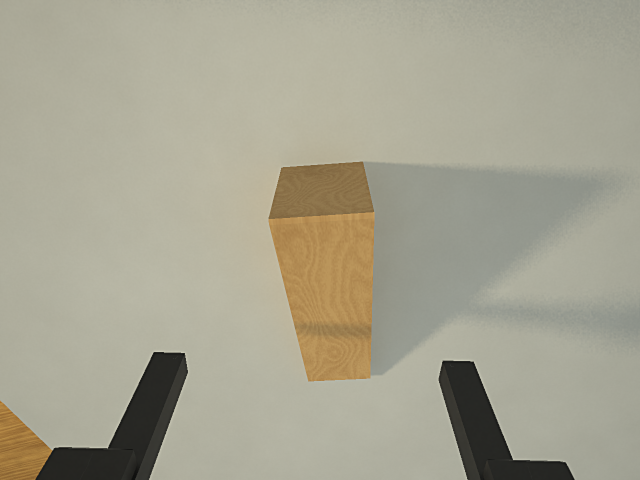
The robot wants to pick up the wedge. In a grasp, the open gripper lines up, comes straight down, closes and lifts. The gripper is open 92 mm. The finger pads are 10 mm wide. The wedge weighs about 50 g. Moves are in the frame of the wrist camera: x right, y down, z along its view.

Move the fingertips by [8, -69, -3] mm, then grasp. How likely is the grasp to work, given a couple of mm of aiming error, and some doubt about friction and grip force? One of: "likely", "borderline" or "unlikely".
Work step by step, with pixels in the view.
Open fingertips: [207, 171] and [466, 179]
Their height above the table: 13 mm
Way in: clear.
The fingers overlap it by 31 mm from their tips.
Width at the pads: 30 mm
Once gripped, the pads press on it head-on.
Weight: about 50 g
Center of mass: [329, 273], 39 mm horizontally from the middle of where it's gripped
The pads can hold that.
Answer: likely

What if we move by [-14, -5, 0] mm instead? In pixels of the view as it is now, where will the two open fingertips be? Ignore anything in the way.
[146, 347] and [400, 355]
